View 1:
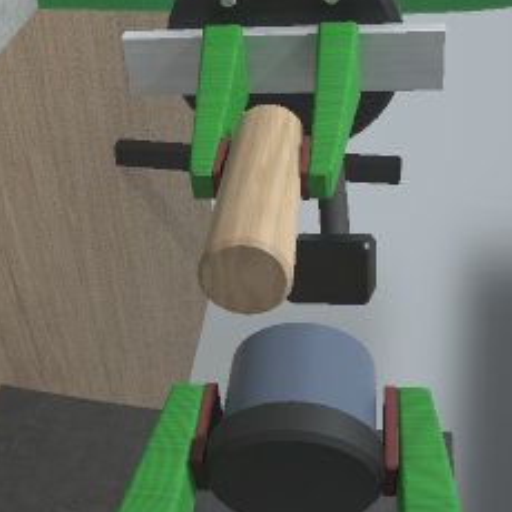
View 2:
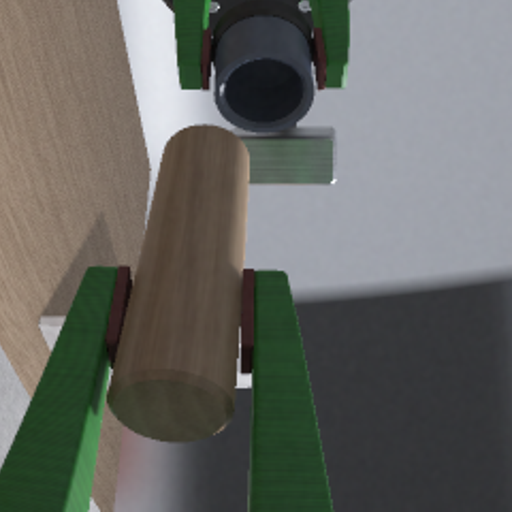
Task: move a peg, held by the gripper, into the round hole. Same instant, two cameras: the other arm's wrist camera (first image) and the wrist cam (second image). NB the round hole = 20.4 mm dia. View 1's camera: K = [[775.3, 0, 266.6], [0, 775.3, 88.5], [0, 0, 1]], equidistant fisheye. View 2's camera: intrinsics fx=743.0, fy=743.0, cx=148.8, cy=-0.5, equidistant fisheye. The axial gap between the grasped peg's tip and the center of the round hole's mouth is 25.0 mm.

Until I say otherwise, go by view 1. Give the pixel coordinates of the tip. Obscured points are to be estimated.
(244, 280)
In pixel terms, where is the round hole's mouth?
(303, 371)
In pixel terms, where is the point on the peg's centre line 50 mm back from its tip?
(263, 168)
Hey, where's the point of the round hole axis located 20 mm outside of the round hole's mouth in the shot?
(309, 296)
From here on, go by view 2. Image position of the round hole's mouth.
(264, 94)
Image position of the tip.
(206, 158)
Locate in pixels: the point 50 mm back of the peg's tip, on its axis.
(183, 318)
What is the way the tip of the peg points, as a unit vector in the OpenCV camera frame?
[0.14, -0.39, 0.91]
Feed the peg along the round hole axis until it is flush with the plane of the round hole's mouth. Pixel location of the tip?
(210, 93)
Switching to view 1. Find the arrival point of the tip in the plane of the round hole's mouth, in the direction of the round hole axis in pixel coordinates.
(227, 370)
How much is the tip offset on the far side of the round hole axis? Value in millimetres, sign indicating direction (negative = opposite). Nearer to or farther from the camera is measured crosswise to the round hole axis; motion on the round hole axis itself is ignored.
2.4
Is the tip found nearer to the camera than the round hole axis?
No
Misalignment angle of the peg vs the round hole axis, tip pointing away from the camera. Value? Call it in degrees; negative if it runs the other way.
-6
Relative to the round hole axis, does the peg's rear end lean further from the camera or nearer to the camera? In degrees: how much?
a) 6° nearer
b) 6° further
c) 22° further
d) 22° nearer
b
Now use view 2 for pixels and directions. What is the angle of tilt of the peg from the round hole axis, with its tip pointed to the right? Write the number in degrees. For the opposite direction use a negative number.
2
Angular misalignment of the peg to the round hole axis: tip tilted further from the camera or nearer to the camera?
Further
